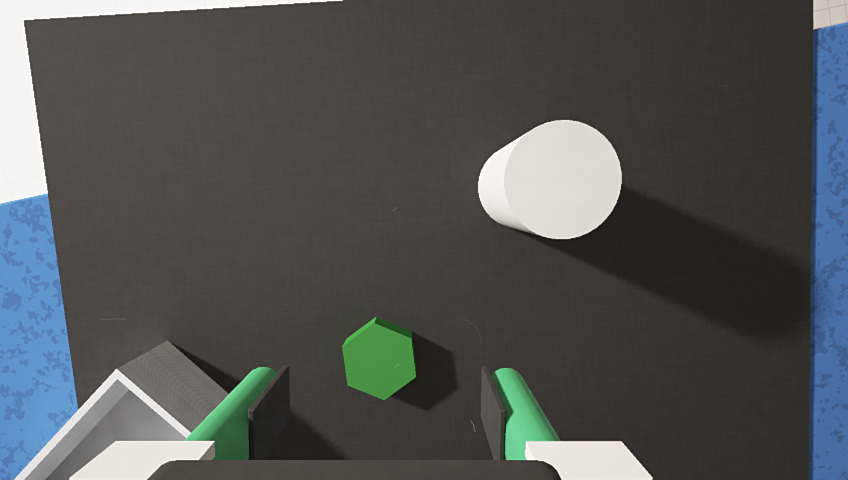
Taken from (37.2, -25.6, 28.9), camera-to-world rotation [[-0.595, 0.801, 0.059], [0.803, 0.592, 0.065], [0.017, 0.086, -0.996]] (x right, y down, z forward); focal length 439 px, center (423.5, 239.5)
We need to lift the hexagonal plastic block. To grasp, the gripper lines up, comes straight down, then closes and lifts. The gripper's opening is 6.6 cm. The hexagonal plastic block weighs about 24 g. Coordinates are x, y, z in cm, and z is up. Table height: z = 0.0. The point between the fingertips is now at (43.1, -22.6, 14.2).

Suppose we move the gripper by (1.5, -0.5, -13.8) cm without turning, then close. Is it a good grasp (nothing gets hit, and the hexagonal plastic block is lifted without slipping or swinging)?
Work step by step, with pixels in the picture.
Open fingertips: (331, 314) and (431, 314)
Their height above the table: 0.3 cm
Way in: clear.
The fingers overlap it by 1.3 cm from their tips.
They meet a corner or a slope.
That's too steep for friction to hold.
Answer: No

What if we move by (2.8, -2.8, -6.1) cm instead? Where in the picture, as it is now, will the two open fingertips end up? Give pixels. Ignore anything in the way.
(244, 348) and (381, 349)

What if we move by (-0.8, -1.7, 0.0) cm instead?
(262, 342) and (455, 343)
